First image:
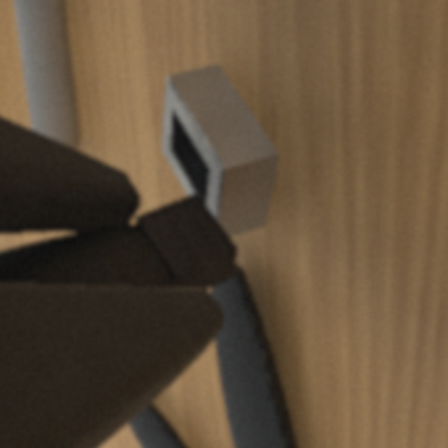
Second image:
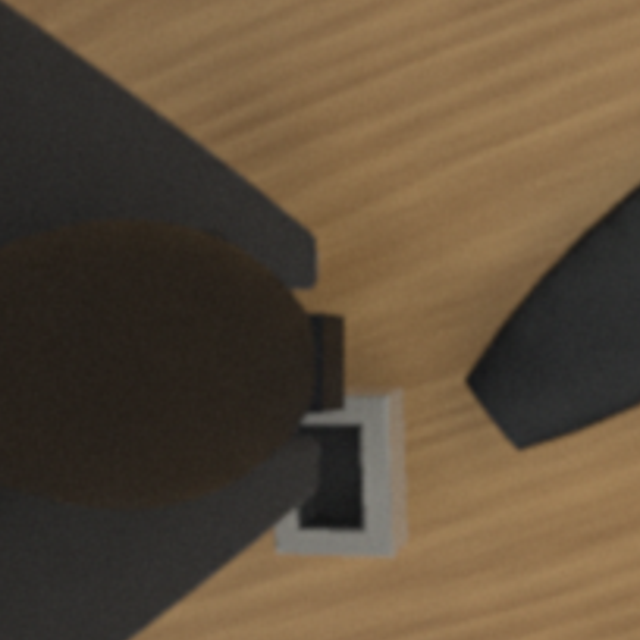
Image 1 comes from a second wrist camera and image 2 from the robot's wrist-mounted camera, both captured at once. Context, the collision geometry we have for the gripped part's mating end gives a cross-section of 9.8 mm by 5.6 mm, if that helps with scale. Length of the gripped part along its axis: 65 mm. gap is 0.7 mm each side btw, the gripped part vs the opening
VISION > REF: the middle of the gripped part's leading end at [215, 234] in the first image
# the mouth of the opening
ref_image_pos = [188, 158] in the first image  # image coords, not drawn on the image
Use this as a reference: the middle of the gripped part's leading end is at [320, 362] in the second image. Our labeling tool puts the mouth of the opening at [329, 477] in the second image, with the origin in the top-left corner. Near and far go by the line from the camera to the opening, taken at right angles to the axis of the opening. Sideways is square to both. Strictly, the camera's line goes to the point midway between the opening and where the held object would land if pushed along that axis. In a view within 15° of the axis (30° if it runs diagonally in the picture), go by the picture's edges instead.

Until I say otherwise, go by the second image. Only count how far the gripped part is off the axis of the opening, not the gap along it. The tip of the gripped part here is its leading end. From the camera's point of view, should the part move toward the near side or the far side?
Toward the far side.
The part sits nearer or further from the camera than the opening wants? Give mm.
Nearer, 5.9 mm.
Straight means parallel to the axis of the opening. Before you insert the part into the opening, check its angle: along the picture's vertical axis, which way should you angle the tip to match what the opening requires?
Up
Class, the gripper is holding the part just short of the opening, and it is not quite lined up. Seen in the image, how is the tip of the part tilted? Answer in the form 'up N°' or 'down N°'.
down 5°
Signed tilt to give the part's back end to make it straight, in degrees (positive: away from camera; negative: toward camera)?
+3°
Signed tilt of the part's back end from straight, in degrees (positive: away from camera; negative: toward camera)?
-3°
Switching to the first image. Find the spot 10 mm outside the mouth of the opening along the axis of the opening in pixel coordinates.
[116, 179]
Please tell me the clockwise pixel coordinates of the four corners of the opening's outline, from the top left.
[173, 111], [208, 169], [204, 207], [170, 149]
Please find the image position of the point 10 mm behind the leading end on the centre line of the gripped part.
[142, 265]
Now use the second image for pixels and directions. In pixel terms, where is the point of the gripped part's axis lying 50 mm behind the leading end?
[93, 364]
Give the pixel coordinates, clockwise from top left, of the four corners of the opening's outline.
[296, 426], [358, 426], [362, 528], [301, 526]
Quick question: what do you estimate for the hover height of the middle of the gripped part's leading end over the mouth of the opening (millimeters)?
2.0 mm
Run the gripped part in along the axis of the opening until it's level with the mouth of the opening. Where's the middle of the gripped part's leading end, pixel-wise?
[325, 361]
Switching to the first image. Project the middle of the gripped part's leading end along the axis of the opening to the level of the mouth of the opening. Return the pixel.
[230, 230]
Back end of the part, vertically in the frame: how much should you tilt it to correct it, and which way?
5°, up
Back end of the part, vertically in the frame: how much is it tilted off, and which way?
5°, down
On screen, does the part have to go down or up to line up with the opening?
Up
